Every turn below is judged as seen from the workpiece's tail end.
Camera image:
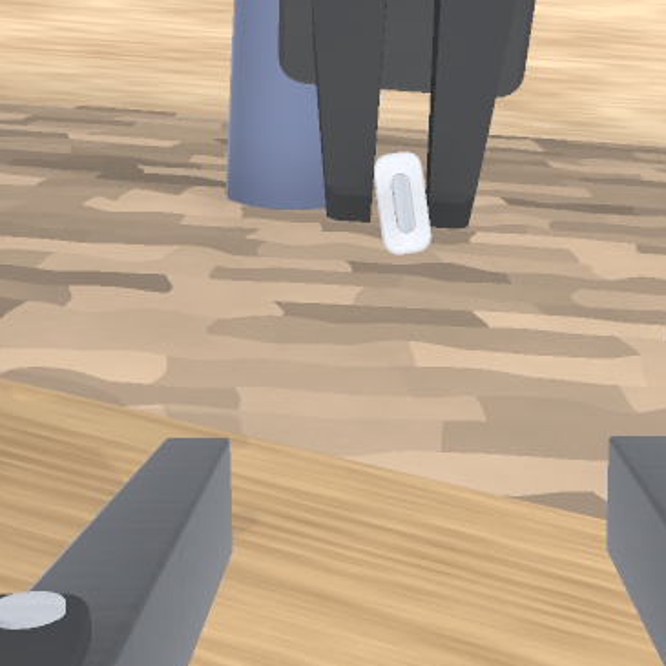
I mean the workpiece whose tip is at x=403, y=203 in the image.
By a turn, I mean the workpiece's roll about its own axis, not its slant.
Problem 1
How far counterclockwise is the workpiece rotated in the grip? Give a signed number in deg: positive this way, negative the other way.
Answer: -12.1

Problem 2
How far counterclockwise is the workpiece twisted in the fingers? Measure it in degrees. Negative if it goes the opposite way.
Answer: -12.1

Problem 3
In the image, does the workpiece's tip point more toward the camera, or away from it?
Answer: Toward
